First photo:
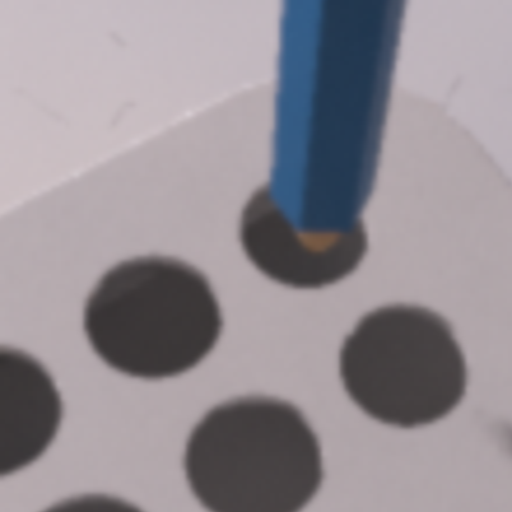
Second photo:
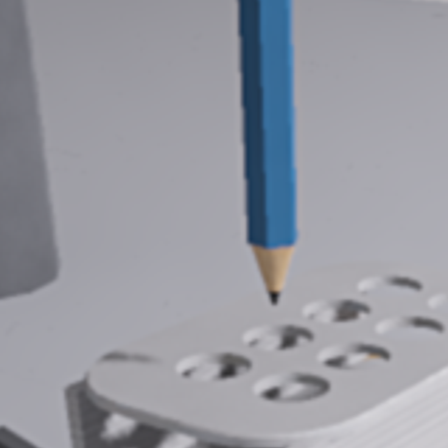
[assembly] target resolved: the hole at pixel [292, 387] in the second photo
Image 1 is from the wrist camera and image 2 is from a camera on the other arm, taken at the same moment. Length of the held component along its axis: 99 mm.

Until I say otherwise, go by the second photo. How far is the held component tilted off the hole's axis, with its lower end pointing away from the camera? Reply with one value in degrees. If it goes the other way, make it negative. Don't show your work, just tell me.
+1
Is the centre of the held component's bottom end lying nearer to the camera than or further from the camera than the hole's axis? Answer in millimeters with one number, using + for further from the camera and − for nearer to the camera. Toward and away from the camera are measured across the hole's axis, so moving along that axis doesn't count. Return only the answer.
+8
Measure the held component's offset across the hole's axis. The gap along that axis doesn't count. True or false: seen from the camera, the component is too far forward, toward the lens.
False
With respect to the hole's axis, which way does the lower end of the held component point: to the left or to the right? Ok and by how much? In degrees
Left, 2°
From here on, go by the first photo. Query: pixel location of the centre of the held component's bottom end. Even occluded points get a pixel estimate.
(315, 251)
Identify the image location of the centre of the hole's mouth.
(305, 229)
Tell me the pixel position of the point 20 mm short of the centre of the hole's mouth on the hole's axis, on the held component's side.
(323, 127)
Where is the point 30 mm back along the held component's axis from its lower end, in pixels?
(337, 66)
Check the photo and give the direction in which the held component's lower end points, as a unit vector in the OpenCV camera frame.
[-0.18, 0.46, 0.87]
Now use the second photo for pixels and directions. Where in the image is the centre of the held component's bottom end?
(274, 304)
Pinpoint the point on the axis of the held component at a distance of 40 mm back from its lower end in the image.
(266, 57)
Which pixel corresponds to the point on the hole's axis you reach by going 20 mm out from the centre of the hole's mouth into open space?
(284, 271)
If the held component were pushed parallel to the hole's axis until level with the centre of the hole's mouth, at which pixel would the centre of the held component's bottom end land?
(278, 370)
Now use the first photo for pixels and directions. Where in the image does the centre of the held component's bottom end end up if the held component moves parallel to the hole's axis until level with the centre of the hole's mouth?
(304, 305)
